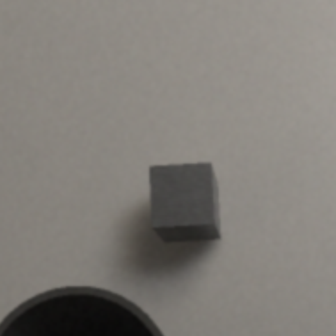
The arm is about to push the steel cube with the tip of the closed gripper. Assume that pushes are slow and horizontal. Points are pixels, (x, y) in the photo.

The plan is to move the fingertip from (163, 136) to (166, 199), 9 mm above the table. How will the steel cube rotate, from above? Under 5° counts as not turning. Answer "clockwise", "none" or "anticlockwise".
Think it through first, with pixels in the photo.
In the photo, it goes mostly down.
The center of mass is at (186, 204). Projected to the push's height, it's at (189, 208).
The push's line passes left of the center of mass.
Pushing down, left of the center of mass, turns it counterclockwise.
Answer: anticlockwise
